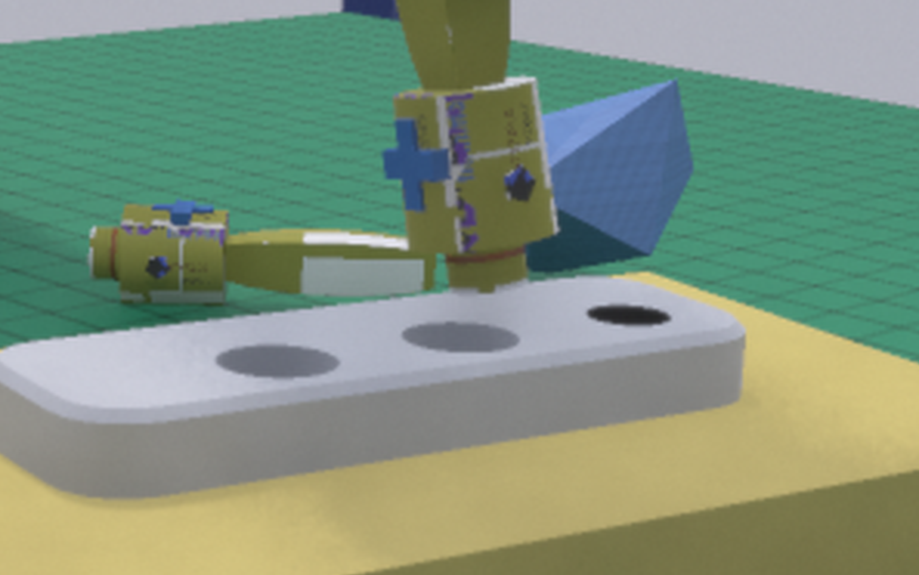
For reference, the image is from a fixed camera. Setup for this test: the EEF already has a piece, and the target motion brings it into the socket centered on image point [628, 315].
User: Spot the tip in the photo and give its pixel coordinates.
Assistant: (488, 287)
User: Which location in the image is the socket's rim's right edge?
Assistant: (669, 317)
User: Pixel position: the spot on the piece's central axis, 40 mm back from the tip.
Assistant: (455, 12)
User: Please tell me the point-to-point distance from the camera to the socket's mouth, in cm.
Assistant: 36.8 cm
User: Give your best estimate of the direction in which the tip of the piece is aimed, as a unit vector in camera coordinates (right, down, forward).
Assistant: [0.13, 0.97, 0.19]
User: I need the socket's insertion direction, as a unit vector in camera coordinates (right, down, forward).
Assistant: [-0.04, 0.96, 0.26]
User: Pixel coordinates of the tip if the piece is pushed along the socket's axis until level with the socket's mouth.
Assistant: (487, 309)
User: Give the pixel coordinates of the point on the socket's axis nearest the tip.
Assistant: (629, 292)
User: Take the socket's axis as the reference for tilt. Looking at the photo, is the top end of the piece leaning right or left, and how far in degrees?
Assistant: Left, 10°
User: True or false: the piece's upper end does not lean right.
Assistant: true
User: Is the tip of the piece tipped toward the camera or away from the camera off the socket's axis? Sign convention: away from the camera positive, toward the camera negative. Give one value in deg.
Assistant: -4
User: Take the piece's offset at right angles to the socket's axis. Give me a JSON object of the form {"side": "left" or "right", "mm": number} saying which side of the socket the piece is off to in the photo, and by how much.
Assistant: {"side": "left", "mm": 20.5}
